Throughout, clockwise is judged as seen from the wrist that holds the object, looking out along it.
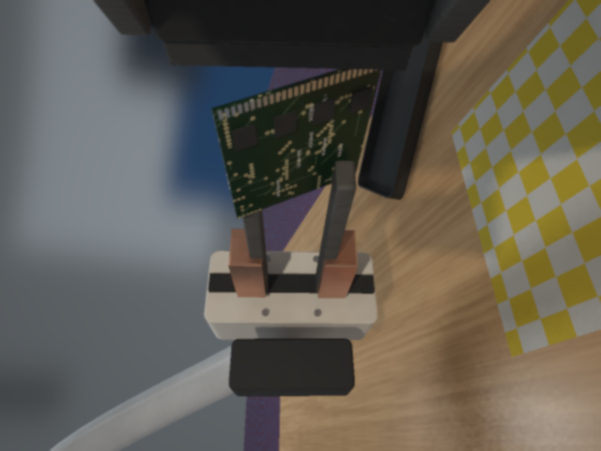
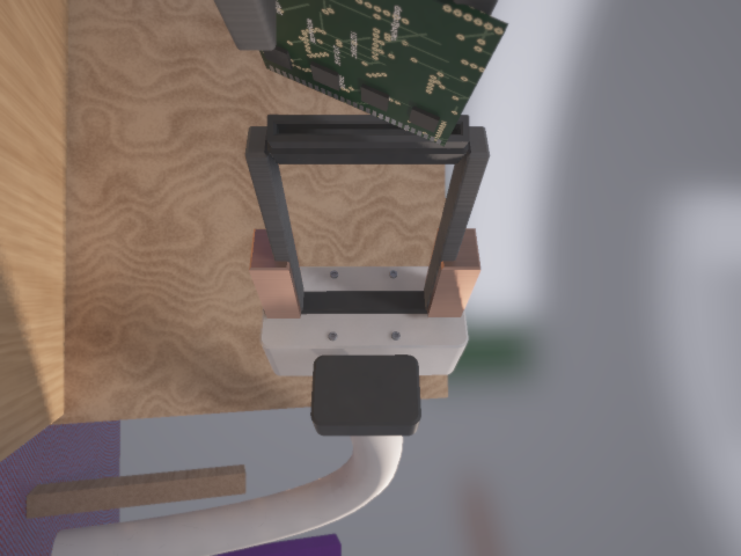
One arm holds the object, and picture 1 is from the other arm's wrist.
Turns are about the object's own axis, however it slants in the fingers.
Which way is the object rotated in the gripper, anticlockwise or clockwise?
clockwise

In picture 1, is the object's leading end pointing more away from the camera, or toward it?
toward
